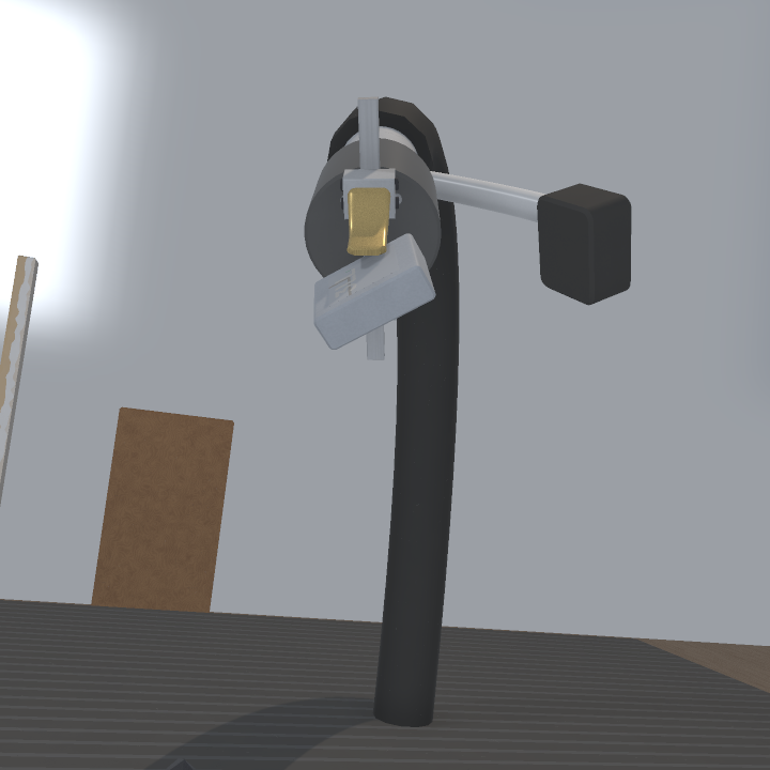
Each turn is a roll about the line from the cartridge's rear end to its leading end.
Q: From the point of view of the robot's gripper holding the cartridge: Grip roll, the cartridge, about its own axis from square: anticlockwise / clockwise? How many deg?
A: Clockwise, 27 deg
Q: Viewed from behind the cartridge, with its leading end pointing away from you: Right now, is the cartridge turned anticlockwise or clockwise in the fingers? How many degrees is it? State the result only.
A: Clockwise, 27 deg
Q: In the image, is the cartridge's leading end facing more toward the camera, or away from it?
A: Toward
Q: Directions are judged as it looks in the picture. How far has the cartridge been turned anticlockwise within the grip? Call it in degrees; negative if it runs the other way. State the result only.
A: 27
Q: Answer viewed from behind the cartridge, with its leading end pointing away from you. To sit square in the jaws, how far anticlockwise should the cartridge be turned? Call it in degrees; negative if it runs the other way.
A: 27
